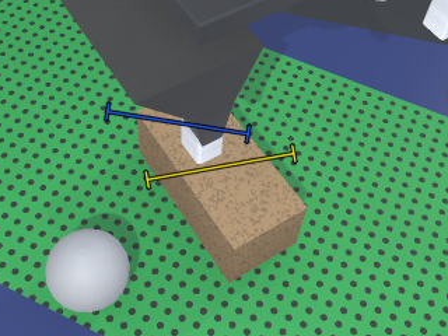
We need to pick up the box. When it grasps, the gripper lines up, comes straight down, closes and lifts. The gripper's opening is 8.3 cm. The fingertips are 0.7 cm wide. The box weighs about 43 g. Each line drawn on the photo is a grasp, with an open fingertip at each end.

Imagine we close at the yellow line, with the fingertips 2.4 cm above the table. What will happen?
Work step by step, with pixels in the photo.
Open fingertips: (147, 179) and (293, 153)
Way in: clear.
The fingers overlap it by 1.6 cm from their tips.
Width at the pads: 4.7 cm
Once gripped, the pads press on it about 15° from head-on.
Weight: about 43 g
Center of mass: (216, 177), 0.4 cm horizontally from the middle of where it's gripped
The pads can hold that.
Answer: It's held firmly, and lifts cleanly.
